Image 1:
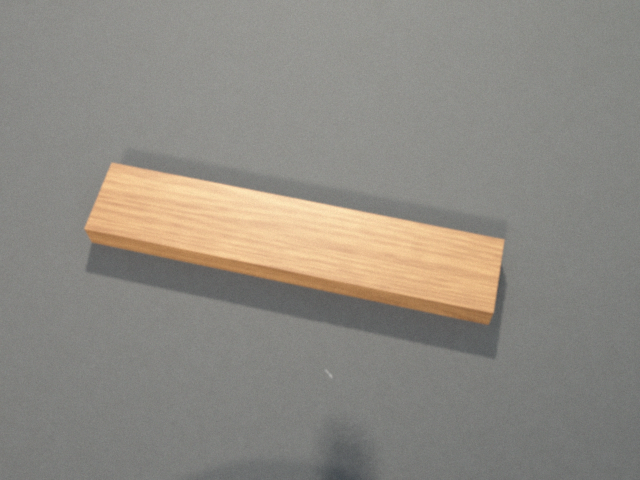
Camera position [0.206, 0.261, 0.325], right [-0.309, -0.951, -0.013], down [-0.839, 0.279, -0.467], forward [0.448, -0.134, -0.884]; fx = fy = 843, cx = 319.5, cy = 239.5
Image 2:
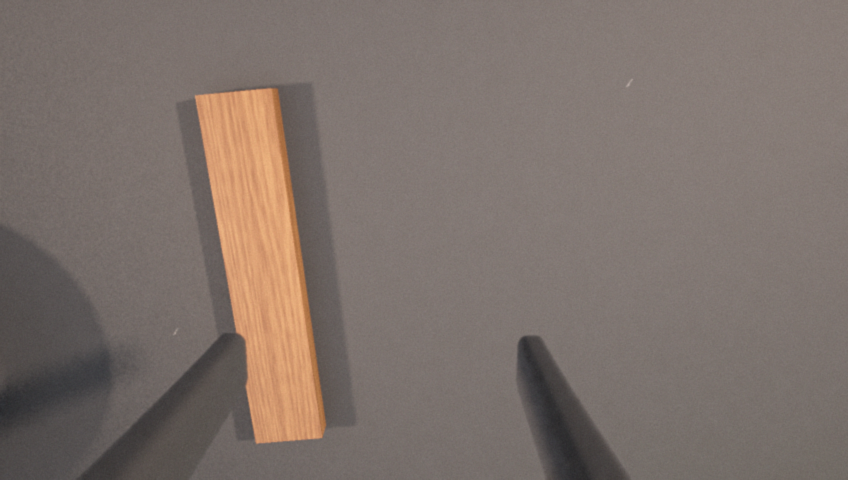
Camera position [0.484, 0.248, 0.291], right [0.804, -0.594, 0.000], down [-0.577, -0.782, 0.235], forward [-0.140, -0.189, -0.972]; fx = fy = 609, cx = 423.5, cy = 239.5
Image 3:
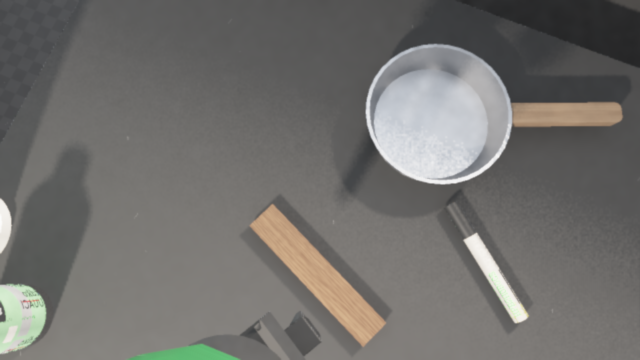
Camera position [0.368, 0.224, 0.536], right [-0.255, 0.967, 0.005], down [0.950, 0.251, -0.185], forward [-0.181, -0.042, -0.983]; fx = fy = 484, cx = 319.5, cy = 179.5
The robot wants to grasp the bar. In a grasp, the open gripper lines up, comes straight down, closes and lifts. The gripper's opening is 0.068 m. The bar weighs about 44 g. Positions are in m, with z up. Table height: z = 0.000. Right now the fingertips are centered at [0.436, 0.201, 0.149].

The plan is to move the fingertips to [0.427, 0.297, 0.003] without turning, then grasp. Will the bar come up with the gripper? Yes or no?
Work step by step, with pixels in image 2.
Open fingertips: [185, 77] and [334, 79]
Their height above the table: 0.003 m
Way in: clear.
The fingers overlap it by 0.009 m from their tips.
They meet a corner or a slope.
That's too steep for friction to hold.
Answer: No
